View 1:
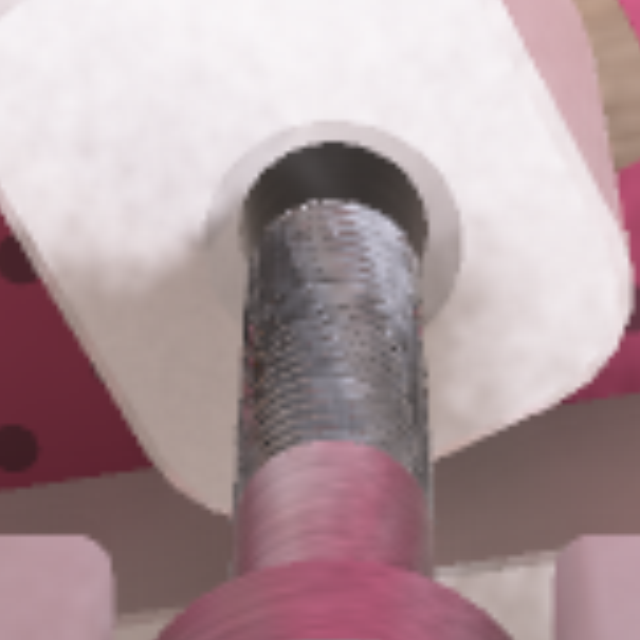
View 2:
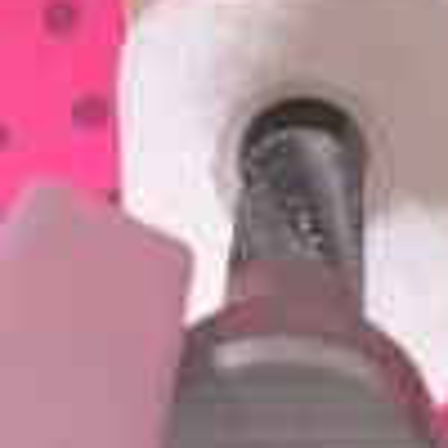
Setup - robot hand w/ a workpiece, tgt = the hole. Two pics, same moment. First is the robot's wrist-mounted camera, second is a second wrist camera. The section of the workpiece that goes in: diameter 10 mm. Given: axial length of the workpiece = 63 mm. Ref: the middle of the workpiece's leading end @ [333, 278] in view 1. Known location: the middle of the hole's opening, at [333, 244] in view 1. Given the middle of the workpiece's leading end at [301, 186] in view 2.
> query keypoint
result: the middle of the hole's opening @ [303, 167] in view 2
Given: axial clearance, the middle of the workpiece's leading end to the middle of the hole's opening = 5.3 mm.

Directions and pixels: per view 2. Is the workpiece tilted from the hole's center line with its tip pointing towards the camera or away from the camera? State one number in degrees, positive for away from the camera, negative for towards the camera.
0
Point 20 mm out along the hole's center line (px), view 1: [333, 384]
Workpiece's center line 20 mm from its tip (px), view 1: [333, 425]
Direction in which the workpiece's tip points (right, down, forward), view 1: [0.00, -0.50, 0.86]
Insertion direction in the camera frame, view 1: [0.00, -0.50, 0.86]
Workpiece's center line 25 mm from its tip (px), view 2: [294, 287]
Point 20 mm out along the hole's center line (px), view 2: [297, 242]
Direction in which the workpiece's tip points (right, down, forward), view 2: [0.00, -0.30, 0.95]
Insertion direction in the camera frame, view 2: [0.00, -0.30, 0.95]
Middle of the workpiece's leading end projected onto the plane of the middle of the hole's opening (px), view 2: [303, 167]
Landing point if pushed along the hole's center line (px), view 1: [333, 244]
